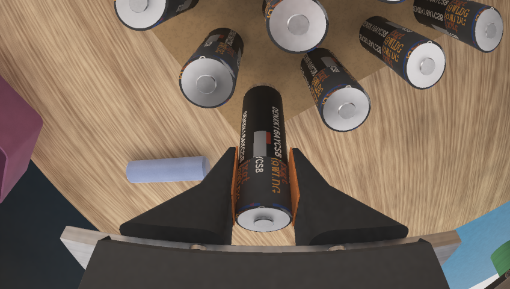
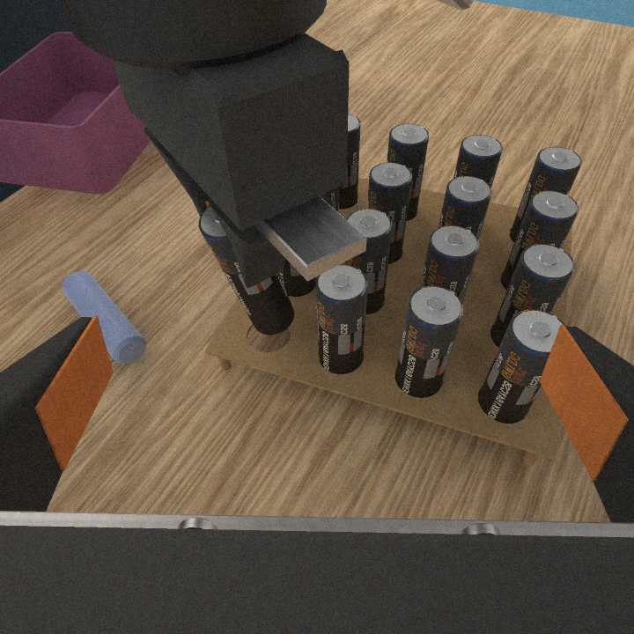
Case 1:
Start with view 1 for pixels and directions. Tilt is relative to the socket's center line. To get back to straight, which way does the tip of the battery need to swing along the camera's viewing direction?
Away from the camera
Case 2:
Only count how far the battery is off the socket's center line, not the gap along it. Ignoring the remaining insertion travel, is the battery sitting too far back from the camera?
No.
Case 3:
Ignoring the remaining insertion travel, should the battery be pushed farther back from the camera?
Yes.
